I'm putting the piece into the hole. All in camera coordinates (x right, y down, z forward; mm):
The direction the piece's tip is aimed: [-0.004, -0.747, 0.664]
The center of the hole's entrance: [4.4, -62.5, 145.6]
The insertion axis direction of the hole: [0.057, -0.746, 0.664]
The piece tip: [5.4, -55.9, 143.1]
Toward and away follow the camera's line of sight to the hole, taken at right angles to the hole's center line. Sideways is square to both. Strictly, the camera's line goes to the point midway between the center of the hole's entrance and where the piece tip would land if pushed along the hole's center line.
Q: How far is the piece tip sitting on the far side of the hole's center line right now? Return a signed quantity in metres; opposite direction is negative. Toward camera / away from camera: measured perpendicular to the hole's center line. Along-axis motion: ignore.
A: 0.0026
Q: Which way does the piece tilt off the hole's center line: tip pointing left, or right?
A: left
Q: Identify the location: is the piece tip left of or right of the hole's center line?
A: right
